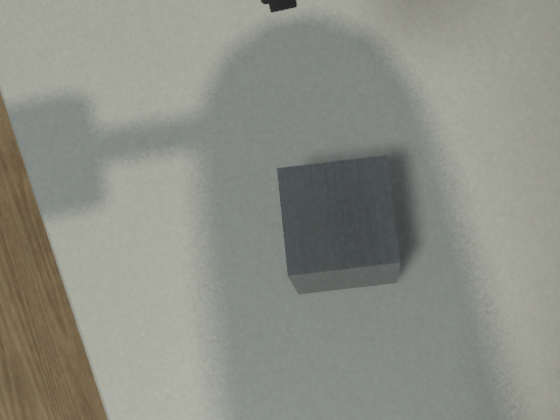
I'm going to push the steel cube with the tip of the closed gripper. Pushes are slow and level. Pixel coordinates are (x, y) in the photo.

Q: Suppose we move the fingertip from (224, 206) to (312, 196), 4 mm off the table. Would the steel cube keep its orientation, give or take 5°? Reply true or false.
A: false
